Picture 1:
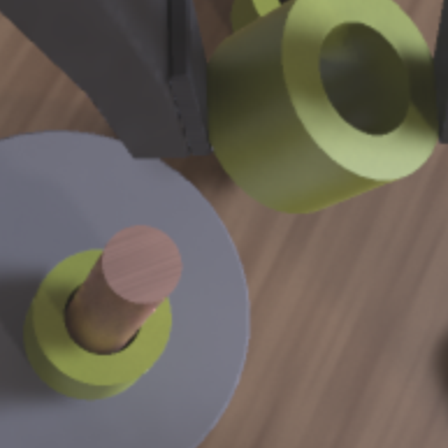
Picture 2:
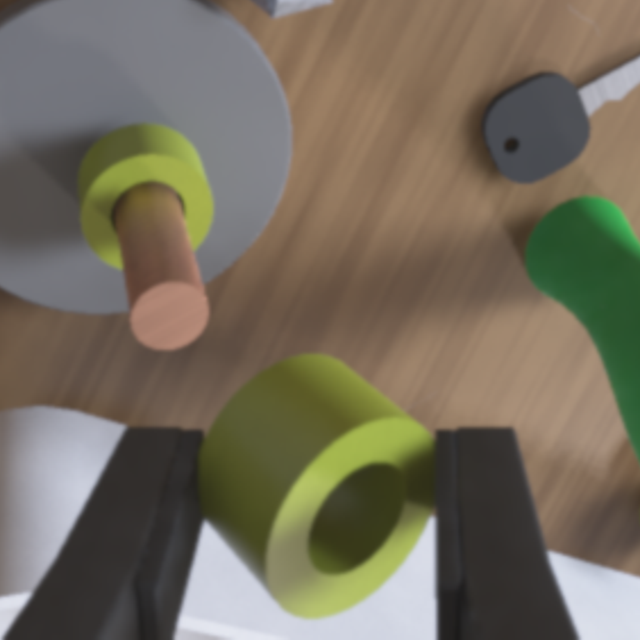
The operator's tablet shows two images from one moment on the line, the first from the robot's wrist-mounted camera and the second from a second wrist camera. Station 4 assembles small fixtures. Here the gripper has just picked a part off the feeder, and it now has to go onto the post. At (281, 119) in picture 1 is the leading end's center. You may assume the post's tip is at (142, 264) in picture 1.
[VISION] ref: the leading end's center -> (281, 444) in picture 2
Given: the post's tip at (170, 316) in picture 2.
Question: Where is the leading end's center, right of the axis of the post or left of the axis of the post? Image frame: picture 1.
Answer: Right
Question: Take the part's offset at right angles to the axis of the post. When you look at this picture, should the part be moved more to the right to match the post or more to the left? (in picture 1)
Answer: left
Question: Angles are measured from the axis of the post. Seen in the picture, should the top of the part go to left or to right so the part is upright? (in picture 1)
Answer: left
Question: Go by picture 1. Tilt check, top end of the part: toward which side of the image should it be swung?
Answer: Left
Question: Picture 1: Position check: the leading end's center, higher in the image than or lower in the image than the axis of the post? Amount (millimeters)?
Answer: Higher, 7.5 mm
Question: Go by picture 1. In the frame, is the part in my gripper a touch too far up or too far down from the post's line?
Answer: up
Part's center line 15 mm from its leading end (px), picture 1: (360, 80)
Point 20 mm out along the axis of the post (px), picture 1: (169, 227)
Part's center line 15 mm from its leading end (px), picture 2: (353, 513)
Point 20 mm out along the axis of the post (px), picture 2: (186, 390)
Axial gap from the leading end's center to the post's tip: 44.5 mm
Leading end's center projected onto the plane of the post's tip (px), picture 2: (224, 267)
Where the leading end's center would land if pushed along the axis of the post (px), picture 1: (199, 221)
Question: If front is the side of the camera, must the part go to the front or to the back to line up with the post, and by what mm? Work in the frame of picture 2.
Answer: To the back, 5.6 mm.
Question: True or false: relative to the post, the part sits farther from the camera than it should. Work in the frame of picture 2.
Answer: False
